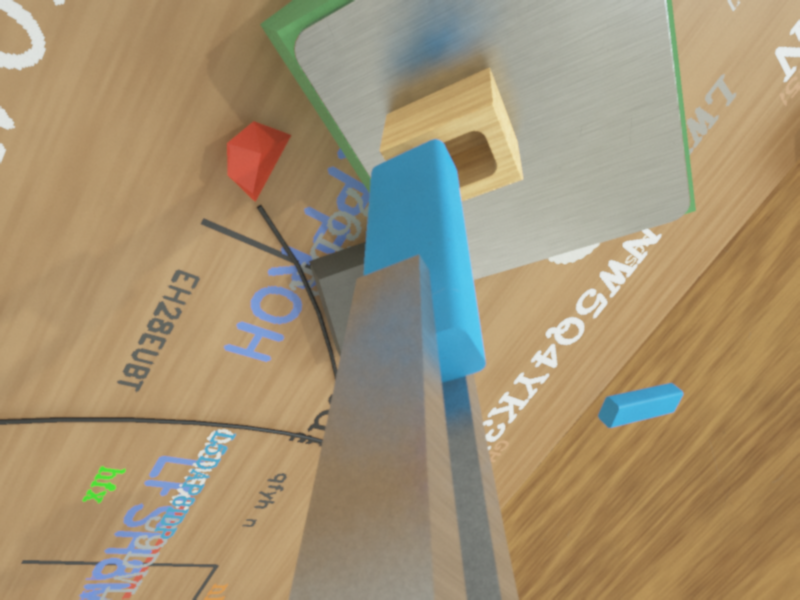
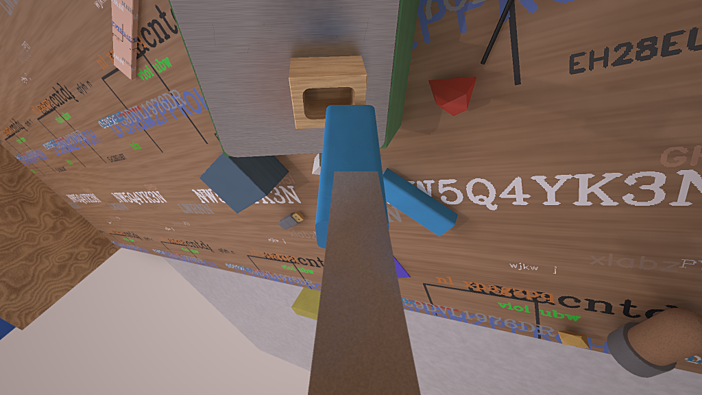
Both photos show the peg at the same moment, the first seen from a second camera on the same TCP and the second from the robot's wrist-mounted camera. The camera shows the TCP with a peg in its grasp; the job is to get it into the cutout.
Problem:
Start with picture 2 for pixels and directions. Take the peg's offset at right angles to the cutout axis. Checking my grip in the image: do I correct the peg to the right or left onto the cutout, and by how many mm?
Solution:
Left, 10 mm
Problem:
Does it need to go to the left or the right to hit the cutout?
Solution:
left
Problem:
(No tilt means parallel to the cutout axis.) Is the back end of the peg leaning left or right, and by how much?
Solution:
Left, 5°
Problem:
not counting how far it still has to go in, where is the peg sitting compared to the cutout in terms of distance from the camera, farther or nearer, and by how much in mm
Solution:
farther, 7 mm
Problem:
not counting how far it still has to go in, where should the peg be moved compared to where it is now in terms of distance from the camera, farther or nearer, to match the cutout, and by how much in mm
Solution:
nearer, 7 mm
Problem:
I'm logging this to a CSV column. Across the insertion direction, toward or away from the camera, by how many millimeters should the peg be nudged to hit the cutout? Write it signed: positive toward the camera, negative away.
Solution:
7
